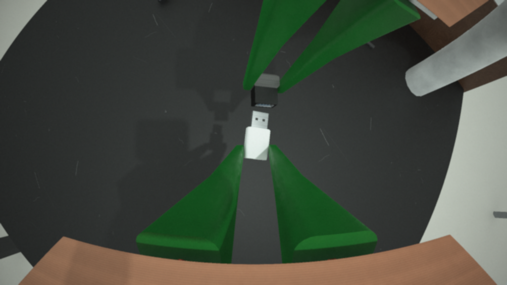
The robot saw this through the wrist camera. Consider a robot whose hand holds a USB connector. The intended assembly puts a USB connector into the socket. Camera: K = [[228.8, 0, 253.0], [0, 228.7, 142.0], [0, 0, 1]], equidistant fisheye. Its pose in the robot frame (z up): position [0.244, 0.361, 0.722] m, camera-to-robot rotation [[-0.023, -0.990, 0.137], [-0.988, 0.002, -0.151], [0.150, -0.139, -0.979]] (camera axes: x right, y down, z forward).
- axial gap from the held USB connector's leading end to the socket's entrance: 6 mm

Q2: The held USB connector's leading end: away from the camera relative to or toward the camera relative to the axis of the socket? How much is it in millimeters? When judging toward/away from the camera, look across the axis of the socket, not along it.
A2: Can't tell exactly from this view: probably between 5 mm toward and 7 mm away. I'd look again from closer, or from another side.
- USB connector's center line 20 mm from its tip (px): (257, 139)

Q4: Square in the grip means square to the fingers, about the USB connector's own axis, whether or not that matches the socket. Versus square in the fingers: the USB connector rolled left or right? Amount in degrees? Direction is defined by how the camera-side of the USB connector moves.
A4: Can't tell exactly from this view: somewhere between 14° right and 43° right. I'd look again from closer, or from another side.

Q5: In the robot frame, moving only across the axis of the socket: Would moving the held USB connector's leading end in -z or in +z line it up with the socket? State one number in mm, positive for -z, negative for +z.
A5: +2
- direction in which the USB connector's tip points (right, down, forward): [0.11, -0.99, 0.11]

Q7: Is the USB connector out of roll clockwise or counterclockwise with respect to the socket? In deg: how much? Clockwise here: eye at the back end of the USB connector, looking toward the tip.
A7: Hard to tell from this view: somewhere between 25° clockwise and 4° counterclockwise. I'd look again from closer, or from another side.

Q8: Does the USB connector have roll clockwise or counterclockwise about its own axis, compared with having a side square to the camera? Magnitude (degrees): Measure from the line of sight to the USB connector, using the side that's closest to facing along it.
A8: Unclear from this view: somewhere between 30° clockwise and 2° clockwise. A closer look or another angle would help.
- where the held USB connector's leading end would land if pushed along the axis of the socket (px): (259, 104)

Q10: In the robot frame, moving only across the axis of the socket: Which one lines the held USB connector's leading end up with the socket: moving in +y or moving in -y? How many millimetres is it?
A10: 4 mm -y

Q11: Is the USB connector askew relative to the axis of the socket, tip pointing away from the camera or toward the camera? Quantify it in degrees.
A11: 1° toward

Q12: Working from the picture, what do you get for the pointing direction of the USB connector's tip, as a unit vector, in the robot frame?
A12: [0.99, -0.12, 0.05]
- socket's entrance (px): (264, 105)

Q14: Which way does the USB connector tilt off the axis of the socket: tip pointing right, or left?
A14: right

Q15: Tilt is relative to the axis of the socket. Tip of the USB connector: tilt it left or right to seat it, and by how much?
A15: Left by 7°
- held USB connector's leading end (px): (260, 112)

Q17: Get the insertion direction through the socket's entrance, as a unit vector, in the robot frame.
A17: [1.00, 0.00, 0.01]

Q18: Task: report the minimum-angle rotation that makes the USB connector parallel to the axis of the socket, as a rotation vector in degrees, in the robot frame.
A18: [0, 2, 7]
